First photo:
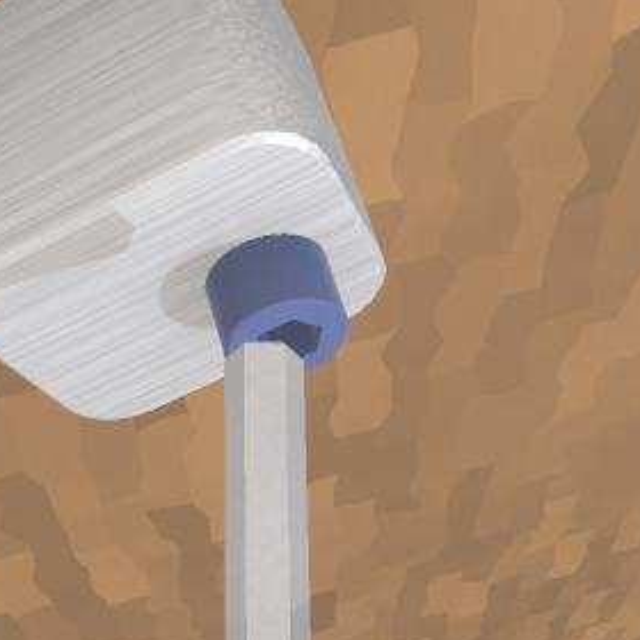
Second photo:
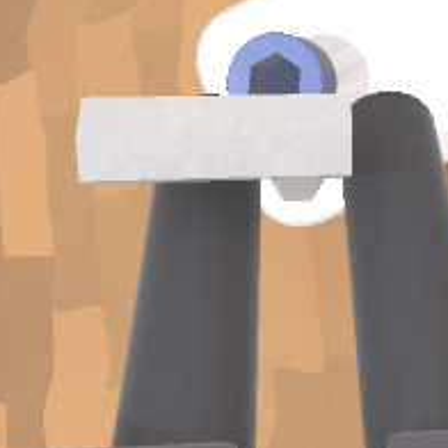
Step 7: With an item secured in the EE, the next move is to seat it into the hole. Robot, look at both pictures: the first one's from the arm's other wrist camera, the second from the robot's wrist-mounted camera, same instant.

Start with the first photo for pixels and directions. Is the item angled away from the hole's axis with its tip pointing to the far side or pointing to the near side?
Near side

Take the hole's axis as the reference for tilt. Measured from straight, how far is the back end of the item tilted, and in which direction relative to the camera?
4°, away from the camera

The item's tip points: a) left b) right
b

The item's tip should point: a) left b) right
a

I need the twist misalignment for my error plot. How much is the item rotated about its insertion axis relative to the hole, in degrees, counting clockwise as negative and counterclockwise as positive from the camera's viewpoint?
-24°

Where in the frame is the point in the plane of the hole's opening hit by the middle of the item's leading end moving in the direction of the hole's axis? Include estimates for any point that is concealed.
(240,278)

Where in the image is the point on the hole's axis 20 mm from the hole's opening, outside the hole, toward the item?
(334,488)

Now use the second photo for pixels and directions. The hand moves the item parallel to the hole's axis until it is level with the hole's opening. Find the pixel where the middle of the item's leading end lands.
(312,172)

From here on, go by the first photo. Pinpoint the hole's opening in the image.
(288,343)

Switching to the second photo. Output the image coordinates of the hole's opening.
(274,82)

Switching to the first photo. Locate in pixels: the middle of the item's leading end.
(264,355)

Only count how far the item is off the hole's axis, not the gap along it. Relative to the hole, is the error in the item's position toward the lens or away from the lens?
Toward the lens

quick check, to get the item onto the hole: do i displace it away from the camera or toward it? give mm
away from the camera, 14.4 mm

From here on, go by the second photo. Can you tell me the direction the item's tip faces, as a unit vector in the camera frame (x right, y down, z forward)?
[-0.10, 0.22, 0.97]

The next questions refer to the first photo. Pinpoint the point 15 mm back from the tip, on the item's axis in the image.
(265,491)

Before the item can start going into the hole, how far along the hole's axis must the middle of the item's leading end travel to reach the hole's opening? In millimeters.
10.2 mm

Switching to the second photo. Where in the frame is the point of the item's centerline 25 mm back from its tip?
(299,161)

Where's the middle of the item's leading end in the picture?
(296,175)

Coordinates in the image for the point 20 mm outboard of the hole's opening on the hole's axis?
(236,76)
